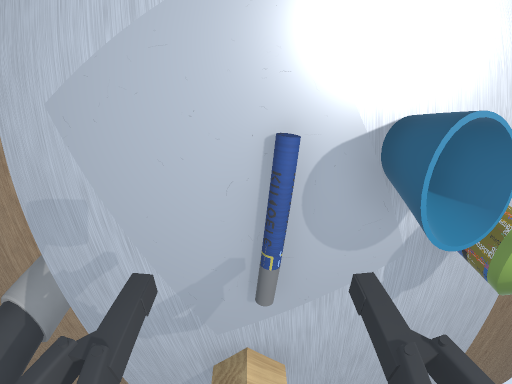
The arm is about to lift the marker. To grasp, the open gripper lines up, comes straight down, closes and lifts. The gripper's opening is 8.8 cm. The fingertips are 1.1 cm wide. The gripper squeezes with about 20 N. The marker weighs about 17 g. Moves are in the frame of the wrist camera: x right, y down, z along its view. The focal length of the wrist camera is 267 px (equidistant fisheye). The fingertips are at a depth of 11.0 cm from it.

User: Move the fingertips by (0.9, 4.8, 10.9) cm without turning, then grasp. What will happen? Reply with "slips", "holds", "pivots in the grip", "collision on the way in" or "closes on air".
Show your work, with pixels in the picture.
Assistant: Open fingertips: (213, 294) and (314, 293)
Their height above the table: 0.5 cm
Way in: clear.
The fingers overlap it by 1.1 cm from their tips.
Width at the pads: 1.6 cm
Once gripped, the pads press on it head-on.
Weight: about 17 g
Center of mass: (275, 231), 6.7 cm horizontally from the middle of where it's gripped
The pads can hold that.
Answer: holds

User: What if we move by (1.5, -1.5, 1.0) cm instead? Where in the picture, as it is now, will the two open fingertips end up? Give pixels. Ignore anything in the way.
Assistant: (191, 248) and (373, 245)

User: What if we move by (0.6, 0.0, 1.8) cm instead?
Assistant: (178, 272) and (349, 270)

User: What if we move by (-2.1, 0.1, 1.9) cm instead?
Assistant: (131, 270) and (298, 274)

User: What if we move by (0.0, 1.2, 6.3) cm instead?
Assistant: (189, 269) and (318, 269)

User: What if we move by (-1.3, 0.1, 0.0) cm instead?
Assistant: (131, 282) and (324, 286)

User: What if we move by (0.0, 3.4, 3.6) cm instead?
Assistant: (181, 315) and (326, 315)

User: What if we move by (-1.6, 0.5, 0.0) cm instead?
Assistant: (125, 290) and (315, 295)
